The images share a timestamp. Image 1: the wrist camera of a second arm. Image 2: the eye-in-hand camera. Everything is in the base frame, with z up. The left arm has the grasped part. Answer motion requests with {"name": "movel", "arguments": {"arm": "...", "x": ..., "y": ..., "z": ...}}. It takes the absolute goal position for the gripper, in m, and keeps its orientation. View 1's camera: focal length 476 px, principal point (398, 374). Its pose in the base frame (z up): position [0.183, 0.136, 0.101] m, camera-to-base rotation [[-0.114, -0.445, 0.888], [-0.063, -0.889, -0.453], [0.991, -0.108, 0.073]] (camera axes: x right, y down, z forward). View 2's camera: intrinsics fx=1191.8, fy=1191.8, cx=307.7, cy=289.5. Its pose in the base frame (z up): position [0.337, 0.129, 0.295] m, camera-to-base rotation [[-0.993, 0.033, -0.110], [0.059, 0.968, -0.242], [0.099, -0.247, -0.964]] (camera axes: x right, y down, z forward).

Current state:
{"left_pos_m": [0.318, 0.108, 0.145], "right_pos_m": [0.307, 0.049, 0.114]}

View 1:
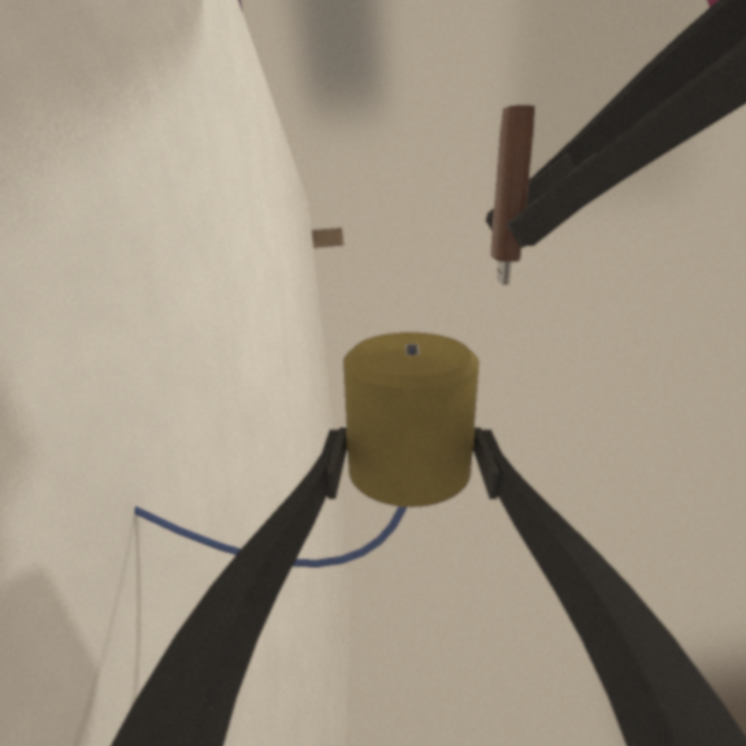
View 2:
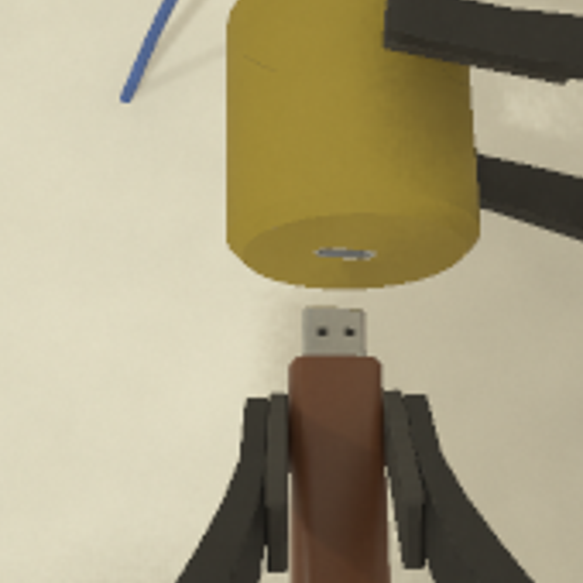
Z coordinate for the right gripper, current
0.114 m
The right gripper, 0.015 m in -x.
{"name": "movel", "arguments": {"arm": "right", "x": 0.292, "y": 0.049, "z": 0.114}}
